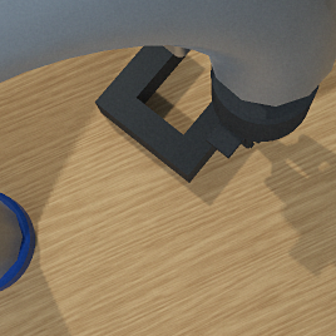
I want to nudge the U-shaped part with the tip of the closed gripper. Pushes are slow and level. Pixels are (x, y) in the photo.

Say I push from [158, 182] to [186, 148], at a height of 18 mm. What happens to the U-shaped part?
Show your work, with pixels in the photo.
In the photo, it goes mostly up.
The center of mass is at [170, 110].
The push's line passes right of the center of mass.
Pushing up, right of the center of mass, turns it counterclockwise.
Answer: It slides, and turns counterclockwise by about 15° (seen from above).
